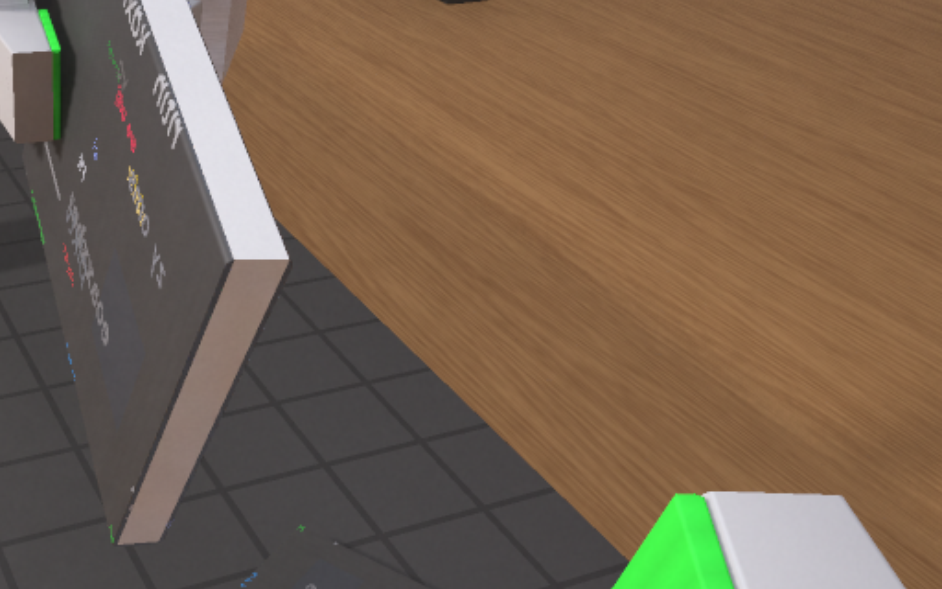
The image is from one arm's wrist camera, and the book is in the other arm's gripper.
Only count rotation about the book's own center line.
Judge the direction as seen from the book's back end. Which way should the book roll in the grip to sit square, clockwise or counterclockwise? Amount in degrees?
clockwise, 9 deg
